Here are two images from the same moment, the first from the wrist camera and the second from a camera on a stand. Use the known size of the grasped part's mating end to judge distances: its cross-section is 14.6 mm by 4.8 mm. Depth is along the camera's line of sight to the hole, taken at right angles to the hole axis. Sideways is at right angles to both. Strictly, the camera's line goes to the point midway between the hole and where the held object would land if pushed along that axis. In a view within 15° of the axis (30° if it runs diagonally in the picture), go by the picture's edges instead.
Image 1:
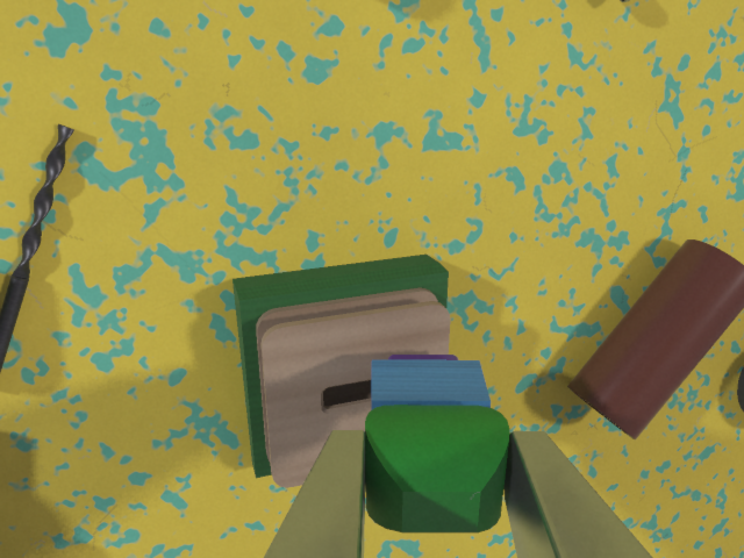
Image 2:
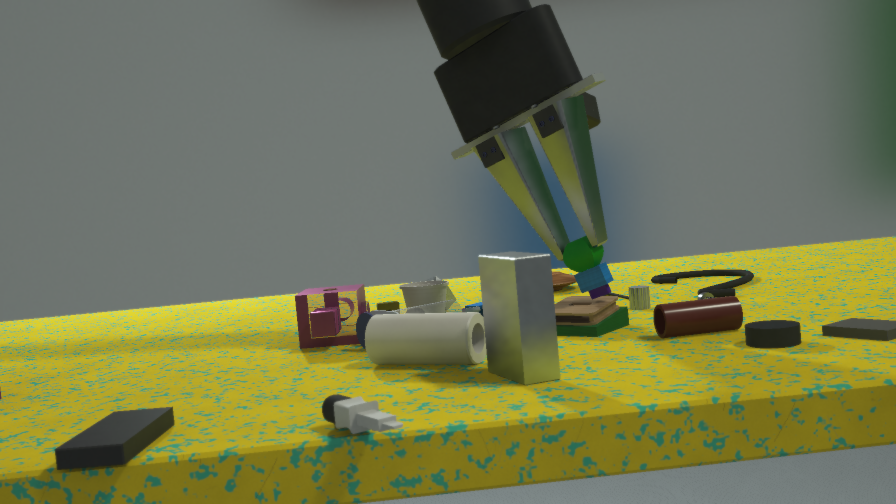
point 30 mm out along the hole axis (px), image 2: [573, 260]
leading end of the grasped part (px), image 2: [601, 295]

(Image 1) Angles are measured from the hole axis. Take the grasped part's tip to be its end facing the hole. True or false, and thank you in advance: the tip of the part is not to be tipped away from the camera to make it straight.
True

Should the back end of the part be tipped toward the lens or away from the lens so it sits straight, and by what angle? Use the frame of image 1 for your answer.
Away from the lens, 9°
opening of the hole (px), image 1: [358, 394]
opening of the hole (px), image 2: [580, 303]
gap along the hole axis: 4 mm
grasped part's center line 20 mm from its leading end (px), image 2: [589, 268]

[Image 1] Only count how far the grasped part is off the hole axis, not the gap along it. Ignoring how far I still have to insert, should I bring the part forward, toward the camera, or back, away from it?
I should bring it back.

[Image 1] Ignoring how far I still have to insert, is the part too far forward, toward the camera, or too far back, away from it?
It's too far forward.
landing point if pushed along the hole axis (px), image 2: [602, 300]
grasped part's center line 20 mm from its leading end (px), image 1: [429, 423]
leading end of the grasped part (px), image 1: [422, 363]
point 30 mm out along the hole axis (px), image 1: [408, 493]
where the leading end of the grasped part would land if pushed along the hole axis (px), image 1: [416, 355]

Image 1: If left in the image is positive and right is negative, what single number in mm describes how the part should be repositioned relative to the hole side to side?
+15 mm

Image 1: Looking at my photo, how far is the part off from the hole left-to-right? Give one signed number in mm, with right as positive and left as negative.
+15 mm

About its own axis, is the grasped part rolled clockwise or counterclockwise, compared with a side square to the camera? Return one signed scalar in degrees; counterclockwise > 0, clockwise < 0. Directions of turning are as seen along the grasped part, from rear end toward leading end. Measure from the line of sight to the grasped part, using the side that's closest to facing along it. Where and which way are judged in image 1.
-8

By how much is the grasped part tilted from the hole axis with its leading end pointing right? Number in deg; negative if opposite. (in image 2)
15

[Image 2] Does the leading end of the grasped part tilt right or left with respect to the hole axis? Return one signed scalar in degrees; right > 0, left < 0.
15
